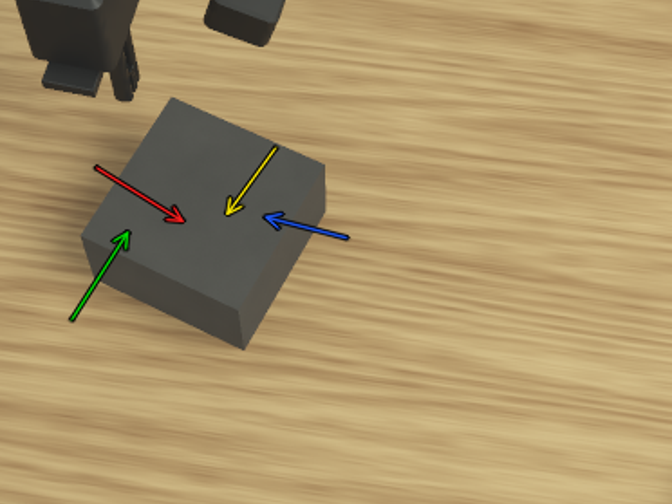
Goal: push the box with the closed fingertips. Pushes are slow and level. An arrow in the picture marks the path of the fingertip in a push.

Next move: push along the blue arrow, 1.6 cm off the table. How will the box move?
It slides, and turns counterclockwise by about 10° (seen from above).
